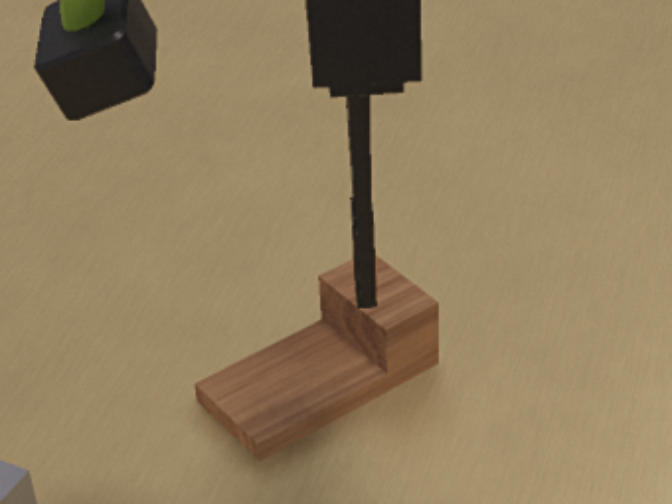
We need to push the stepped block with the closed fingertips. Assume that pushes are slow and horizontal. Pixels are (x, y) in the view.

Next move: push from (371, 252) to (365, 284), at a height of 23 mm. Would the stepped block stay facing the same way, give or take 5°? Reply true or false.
true
